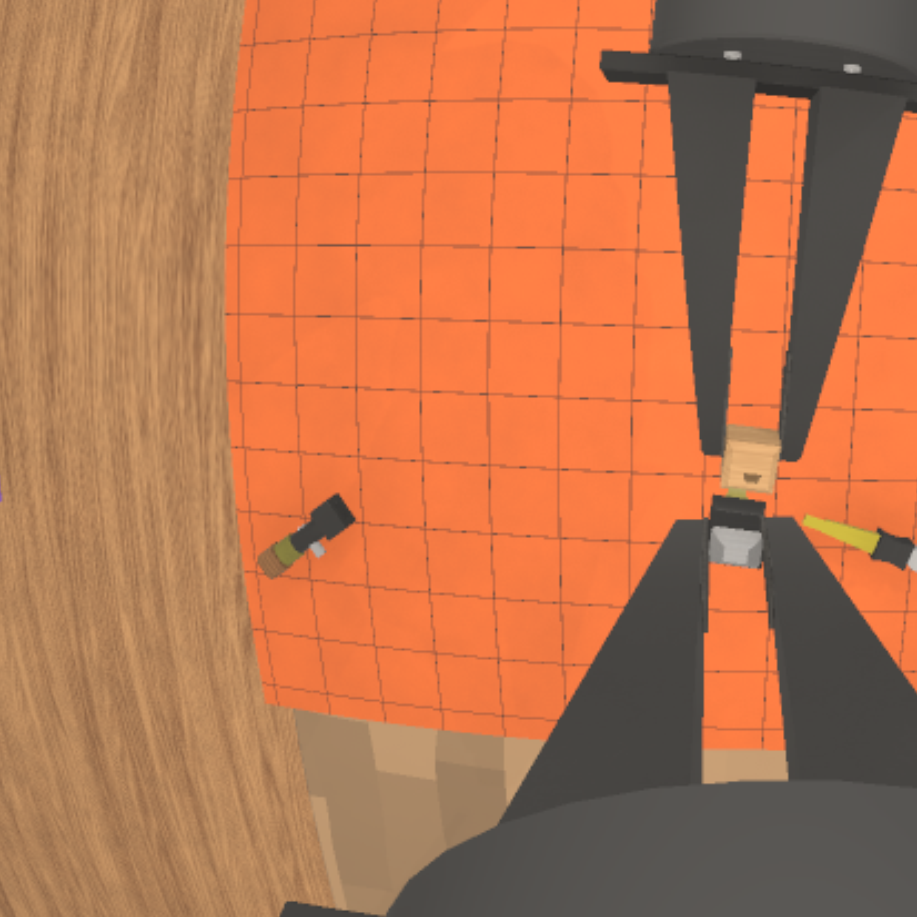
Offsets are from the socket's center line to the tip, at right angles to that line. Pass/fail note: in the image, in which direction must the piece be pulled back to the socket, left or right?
Right
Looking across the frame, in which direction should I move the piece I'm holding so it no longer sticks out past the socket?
To the right.
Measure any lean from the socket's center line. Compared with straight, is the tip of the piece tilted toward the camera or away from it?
The tip is tilted 14° away from the camera.
